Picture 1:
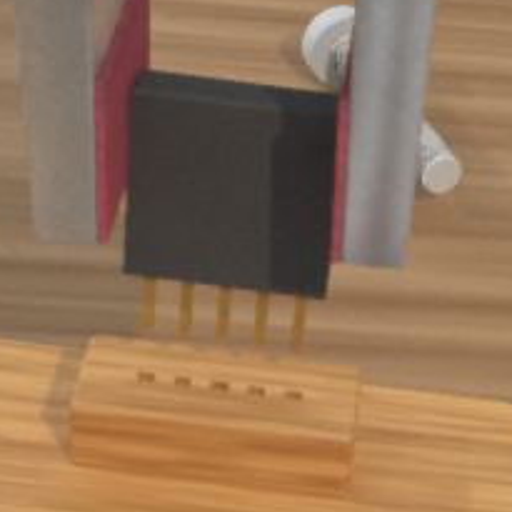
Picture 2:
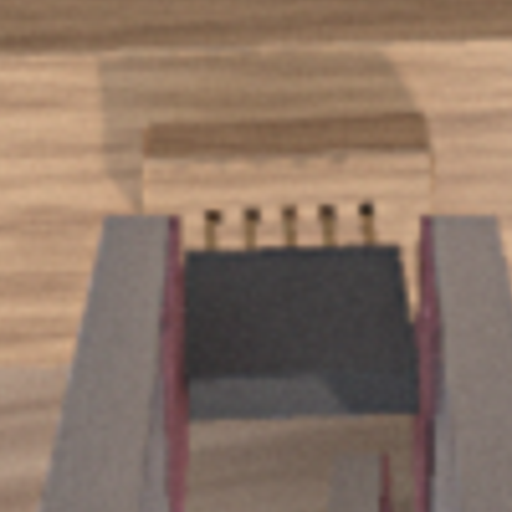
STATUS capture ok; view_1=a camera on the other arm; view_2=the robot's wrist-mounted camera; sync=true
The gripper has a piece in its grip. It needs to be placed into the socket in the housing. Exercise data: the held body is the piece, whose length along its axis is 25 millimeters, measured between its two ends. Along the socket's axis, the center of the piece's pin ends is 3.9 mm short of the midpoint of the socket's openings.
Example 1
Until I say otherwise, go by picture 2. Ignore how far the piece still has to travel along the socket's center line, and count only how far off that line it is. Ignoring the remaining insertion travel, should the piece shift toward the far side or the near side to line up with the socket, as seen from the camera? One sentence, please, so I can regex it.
It should shift toward the far side.

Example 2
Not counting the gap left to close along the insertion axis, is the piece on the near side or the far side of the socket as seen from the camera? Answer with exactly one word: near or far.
near

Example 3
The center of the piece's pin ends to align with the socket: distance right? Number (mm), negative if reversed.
+0.2
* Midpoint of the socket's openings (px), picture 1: (220, 384)
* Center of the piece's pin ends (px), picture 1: (221, 340)
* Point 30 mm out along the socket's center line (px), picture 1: (244, 93)
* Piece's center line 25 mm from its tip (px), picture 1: (241, 96)
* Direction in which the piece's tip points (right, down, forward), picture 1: [-0.10, 0.79, 0.60]
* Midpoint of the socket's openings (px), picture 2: (290, 214)
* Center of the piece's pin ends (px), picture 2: (288, 222)
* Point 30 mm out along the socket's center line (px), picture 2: (308, 418)
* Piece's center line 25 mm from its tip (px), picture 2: (303, 394)
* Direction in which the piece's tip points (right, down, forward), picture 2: [-0.05, -0.47, 0.88]
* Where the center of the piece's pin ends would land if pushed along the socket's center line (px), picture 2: (286, 199)
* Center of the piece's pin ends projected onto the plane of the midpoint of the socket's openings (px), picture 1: (218, 374)

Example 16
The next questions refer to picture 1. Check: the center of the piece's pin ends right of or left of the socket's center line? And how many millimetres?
Left, 0.2 mm
